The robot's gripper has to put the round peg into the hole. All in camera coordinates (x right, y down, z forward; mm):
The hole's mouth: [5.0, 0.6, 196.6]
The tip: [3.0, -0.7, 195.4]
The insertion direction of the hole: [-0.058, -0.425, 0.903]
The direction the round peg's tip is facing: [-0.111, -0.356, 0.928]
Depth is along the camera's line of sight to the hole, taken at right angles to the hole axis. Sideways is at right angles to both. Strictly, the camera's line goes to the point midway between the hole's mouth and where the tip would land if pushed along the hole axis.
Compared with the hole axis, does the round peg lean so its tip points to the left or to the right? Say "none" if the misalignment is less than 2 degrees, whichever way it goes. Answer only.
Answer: left

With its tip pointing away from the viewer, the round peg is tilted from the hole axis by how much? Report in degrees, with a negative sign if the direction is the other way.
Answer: 4

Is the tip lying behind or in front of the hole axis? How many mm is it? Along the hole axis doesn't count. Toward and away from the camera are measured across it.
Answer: in front, 2.0 mm

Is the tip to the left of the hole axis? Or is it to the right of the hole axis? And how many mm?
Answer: left, 1.8 mm
